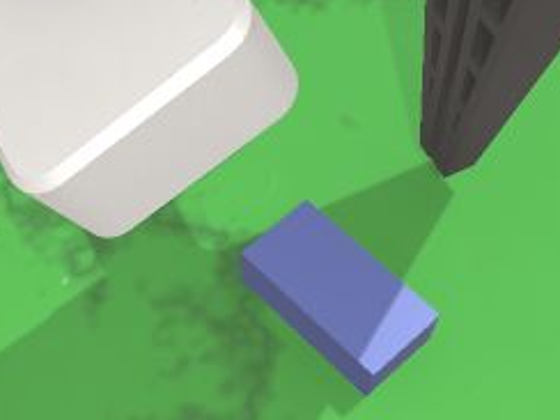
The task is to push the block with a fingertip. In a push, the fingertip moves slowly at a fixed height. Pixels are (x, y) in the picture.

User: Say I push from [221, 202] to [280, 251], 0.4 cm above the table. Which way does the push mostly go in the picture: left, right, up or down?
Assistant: right

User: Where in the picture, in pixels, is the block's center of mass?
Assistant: [335, 296]

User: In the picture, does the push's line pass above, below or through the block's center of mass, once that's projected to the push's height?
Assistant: Through it

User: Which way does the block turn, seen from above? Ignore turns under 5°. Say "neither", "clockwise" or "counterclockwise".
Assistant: neither
